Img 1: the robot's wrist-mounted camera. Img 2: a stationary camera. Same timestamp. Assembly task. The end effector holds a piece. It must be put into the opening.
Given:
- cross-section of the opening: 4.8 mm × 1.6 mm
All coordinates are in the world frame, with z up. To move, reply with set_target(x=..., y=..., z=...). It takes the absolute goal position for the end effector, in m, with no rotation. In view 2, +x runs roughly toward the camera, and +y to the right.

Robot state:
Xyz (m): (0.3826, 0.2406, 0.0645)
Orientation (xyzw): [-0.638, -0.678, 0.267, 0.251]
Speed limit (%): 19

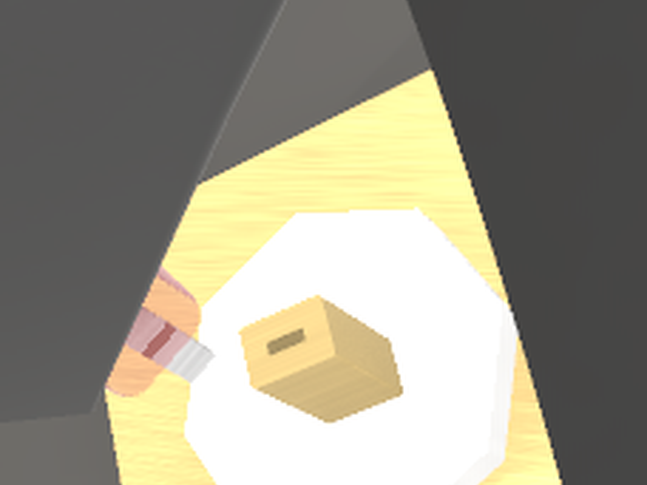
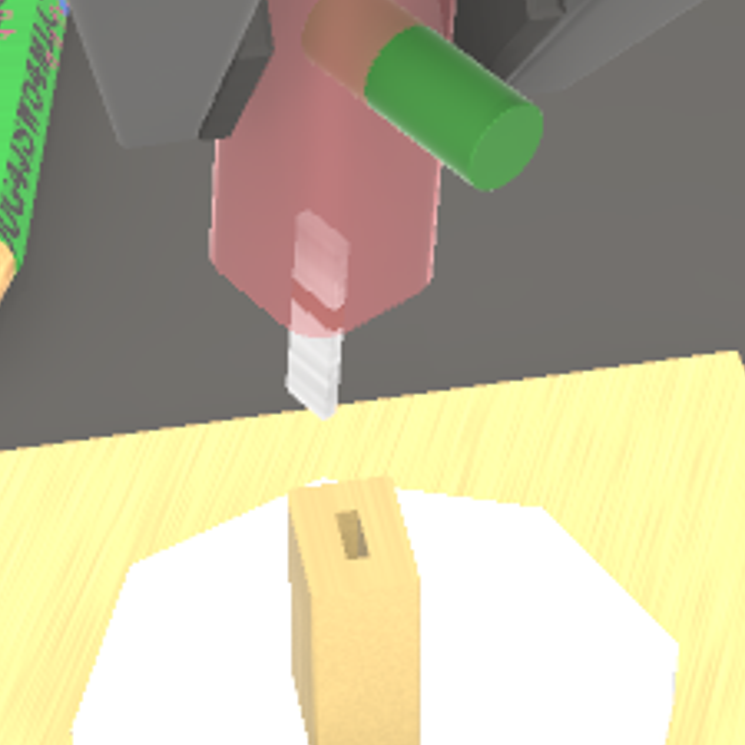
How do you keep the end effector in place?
set_target(x=0.3826, y=0.2406, z=0.0645)
